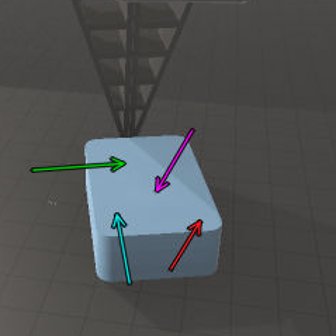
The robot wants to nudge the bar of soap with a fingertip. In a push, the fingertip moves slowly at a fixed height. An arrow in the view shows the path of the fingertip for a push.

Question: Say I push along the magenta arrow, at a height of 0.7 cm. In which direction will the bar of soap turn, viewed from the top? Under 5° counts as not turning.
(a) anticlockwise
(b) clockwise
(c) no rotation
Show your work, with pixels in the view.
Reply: The push goes from (192, 130) to (157, 190).
In the view, it goes mostly down.
The center of mass is at (146, 201). Projected to the push's height, it's at (145, 209).
The push's line passes through the center of mass.
Pushing down, through the center of mass, slides it with almost no turn.
Answer: c
